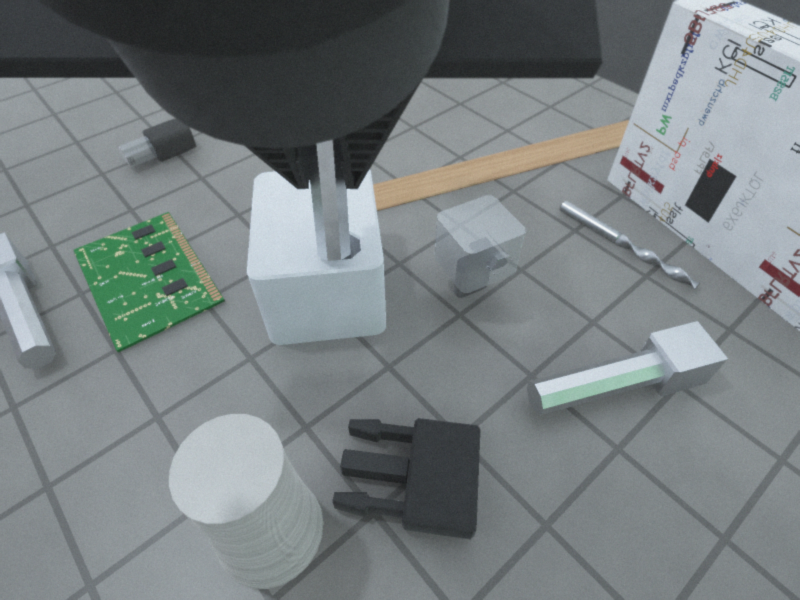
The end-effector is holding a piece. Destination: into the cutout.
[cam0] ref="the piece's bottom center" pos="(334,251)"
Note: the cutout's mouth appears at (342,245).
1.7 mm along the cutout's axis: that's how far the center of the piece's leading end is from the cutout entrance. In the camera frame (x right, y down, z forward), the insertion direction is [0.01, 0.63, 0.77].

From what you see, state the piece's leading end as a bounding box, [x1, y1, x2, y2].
[317, 242, 350, 260]
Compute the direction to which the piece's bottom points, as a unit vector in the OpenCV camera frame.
[-0.01, 0.78, 0.63]
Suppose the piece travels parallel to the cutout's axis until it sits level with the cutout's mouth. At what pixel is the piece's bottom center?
(334,254)
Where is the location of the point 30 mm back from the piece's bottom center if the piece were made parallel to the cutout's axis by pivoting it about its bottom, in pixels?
(324,182)
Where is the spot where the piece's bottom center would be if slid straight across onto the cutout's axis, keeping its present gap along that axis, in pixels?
(341,241)
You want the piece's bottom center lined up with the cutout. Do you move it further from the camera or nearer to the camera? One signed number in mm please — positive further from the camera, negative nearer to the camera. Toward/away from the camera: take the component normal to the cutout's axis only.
4.2
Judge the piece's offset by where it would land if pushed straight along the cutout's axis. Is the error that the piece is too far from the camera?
No
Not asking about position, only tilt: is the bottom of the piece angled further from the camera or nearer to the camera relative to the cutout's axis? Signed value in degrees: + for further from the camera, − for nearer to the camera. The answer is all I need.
-11.1
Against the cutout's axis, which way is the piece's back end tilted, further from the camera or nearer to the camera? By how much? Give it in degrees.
further, 11.1°
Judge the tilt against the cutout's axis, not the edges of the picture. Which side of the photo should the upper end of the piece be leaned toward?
The left.
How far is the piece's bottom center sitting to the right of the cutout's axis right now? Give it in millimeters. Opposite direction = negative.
-3.1
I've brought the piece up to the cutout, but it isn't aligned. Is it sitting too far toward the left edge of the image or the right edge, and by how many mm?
The left edge, 3.1 mm
